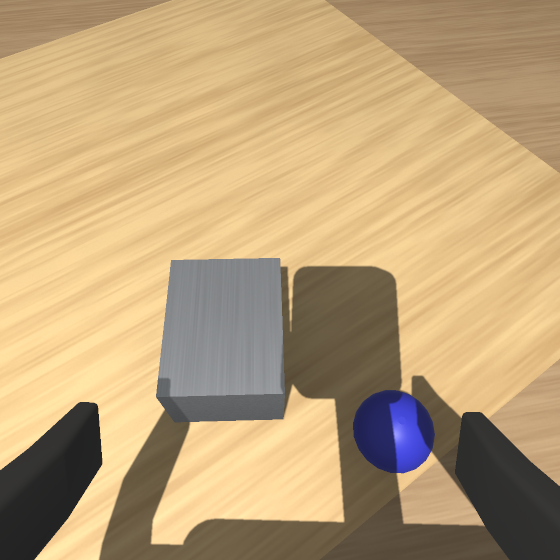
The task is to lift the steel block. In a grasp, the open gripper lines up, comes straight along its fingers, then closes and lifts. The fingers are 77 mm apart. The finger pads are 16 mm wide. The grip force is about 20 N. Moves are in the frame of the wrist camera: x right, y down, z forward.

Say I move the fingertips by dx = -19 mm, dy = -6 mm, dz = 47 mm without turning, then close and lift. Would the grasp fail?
Yes.

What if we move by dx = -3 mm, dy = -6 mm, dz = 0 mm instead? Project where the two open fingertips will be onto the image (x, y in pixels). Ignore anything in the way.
(88, 409) and (446, 418)
